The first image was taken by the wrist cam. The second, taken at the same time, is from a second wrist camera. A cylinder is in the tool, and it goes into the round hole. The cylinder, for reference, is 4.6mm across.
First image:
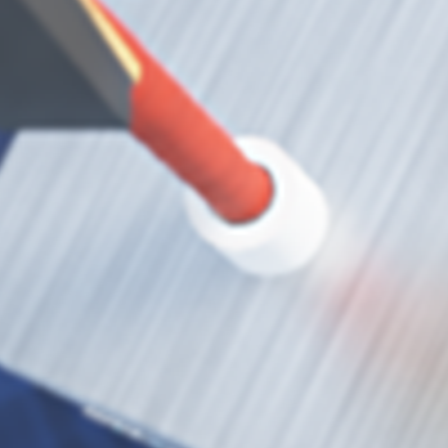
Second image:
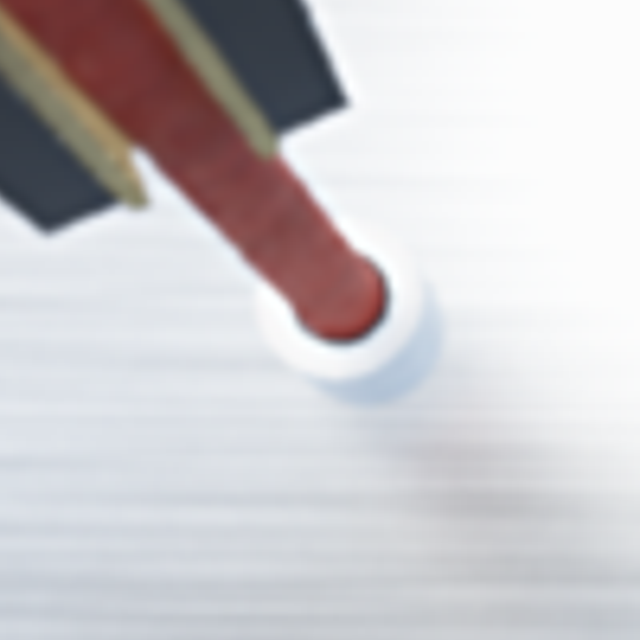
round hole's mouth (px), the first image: (241,192)
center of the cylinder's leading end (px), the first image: (240,192)
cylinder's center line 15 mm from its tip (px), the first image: (171,125)
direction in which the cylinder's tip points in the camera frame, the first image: [0.09, 0.23, 0.97]
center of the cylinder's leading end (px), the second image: (338,296)
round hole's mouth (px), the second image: (339,296)
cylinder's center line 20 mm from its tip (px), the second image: (248,193)
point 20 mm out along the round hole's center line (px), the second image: (249,193)
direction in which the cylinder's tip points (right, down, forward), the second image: [-0.04, 0.15, 0.99]
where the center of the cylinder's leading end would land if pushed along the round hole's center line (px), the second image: (339,297)
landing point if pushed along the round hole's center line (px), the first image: (241,192)
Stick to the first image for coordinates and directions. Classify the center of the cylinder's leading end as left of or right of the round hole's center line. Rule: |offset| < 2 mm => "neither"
neither
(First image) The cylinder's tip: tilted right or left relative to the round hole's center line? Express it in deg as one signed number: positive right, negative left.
0
